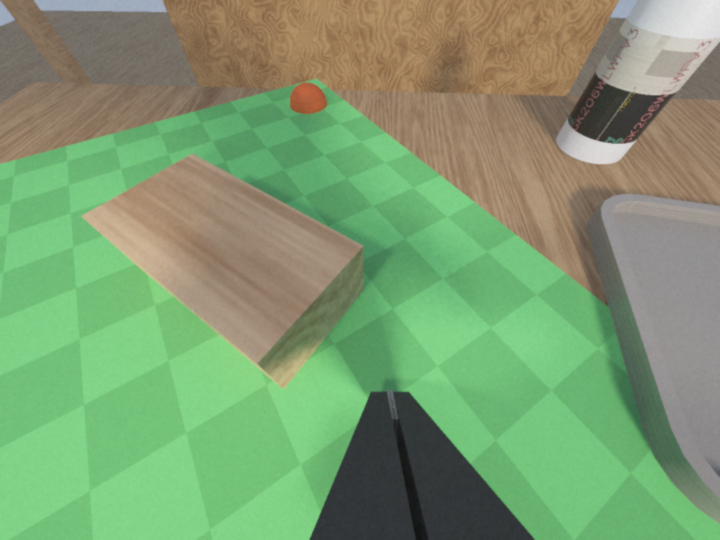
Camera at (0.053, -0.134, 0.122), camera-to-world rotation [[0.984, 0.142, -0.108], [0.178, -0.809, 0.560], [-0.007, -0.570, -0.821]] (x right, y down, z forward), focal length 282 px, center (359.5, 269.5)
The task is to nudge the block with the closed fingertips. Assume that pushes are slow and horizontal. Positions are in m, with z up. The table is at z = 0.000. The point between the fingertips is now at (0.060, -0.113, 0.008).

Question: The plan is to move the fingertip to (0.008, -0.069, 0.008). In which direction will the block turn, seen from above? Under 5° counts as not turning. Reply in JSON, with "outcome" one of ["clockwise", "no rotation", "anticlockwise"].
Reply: {"outcome": "anticlockwise"}
